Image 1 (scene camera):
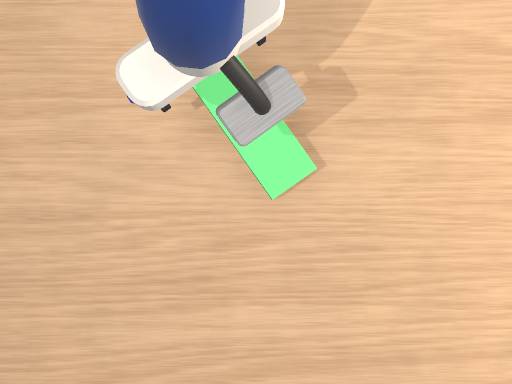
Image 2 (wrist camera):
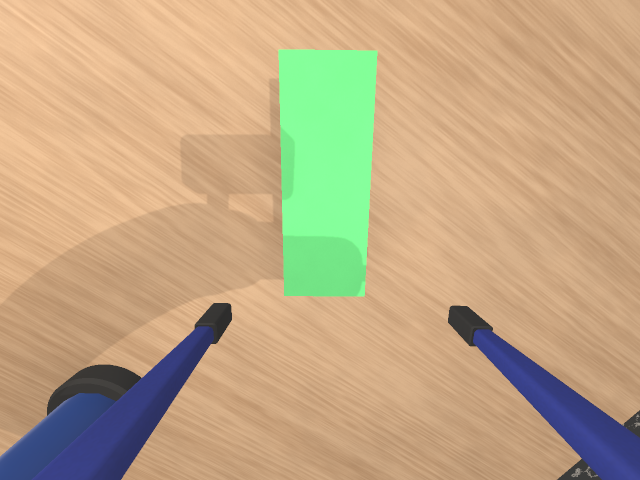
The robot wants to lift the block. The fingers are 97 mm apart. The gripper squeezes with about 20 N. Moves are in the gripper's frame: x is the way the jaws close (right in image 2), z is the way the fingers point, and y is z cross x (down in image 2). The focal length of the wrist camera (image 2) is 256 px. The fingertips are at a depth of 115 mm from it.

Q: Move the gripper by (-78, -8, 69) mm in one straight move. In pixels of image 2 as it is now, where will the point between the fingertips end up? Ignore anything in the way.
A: (222, 251)

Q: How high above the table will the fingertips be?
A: 34 mm

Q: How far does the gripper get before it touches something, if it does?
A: About 81 mm

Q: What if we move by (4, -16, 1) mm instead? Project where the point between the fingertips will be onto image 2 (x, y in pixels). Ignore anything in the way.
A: (349, 279)

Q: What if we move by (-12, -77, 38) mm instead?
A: (316, 142)

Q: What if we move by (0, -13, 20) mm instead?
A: (337, 270)

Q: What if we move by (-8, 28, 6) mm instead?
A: (322, 358)

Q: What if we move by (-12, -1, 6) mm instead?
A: (313, 304)

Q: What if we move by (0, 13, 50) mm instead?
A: (334, 292)

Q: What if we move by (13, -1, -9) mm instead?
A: (373, 321)

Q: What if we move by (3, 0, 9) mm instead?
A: (344, 304)
